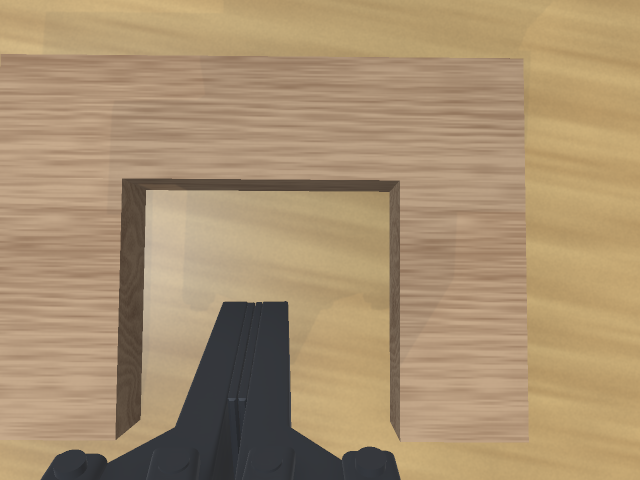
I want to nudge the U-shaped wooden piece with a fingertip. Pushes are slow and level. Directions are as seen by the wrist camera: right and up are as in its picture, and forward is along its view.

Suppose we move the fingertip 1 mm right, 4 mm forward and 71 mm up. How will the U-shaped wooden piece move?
It slides along with almost no turn.

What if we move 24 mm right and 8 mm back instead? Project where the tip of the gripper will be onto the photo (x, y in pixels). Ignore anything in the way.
(361, 350)

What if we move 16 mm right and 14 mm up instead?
(327, 286)

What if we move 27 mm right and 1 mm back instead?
(371, 344)

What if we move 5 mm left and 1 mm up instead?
(235, 337)

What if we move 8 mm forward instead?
(261, 338)

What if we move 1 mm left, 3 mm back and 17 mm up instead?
(252, 272)

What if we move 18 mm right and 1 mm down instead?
(334, 348)
